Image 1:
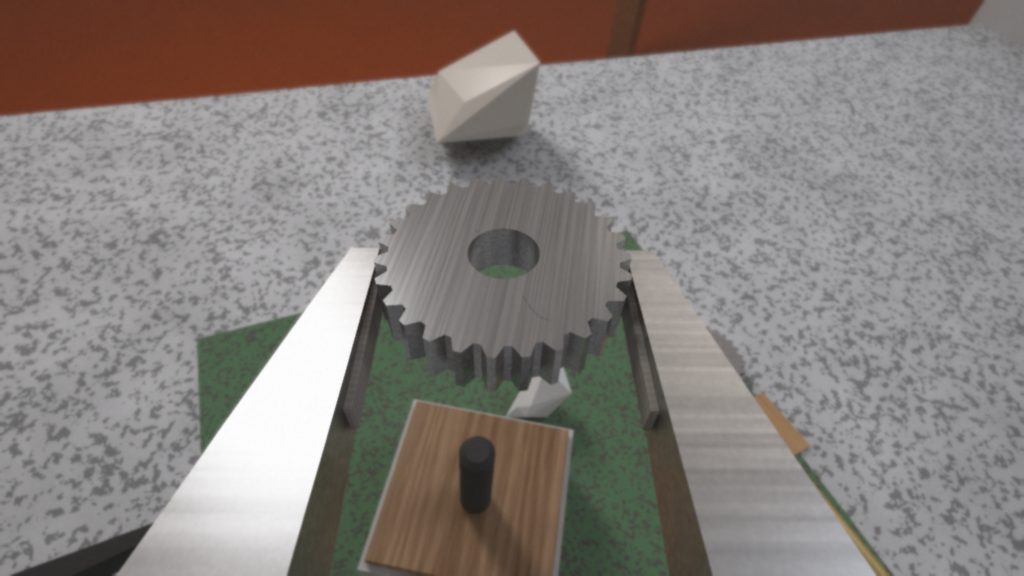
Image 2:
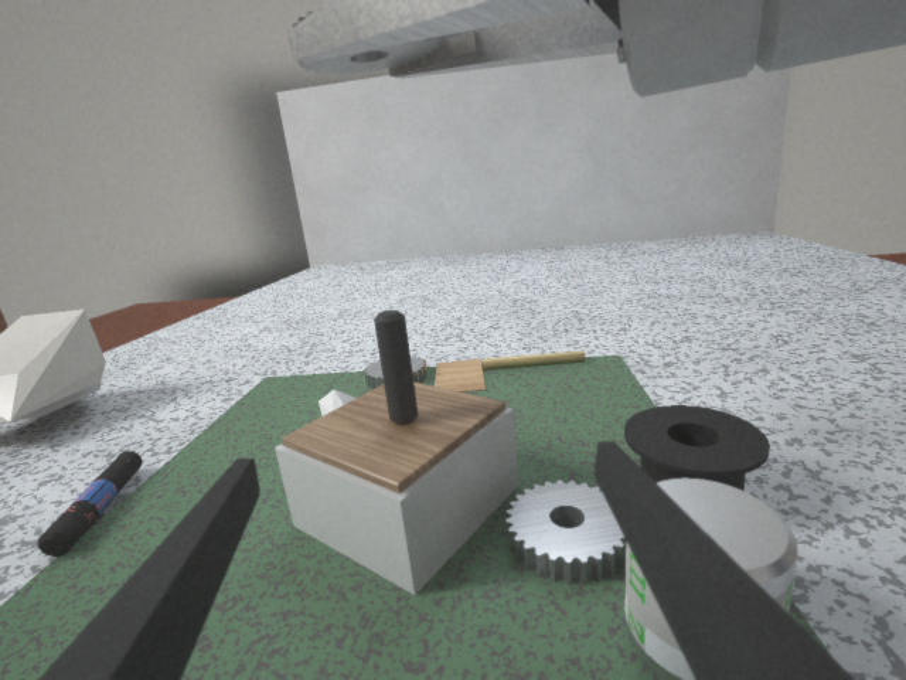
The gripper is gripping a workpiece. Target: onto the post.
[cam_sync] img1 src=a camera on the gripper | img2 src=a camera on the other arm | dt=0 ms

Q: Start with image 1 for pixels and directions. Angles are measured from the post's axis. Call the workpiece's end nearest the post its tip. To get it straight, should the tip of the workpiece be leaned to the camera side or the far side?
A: Lean it 2° to the far side.
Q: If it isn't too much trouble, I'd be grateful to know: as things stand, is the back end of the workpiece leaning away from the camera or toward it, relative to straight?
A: Away
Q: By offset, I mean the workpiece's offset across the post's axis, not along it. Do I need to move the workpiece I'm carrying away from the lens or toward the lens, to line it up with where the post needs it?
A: I need to move it away from the lens.
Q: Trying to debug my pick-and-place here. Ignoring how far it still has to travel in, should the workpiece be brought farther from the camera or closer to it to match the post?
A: Farther
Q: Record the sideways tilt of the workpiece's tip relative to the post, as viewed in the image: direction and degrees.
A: Right, 2°
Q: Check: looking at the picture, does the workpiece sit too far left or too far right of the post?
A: Too far right
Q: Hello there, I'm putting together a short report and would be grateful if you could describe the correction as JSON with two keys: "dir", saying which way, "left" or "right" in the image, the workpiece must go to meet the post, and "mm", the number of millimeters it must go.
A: {"dir": "left", "mm": 4}
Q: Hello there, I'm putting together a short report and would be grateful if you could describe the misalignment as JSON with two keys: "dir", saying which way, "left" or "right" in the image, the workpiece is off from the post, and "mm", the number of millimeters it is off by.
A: {"dir": "right", "mm": 4}
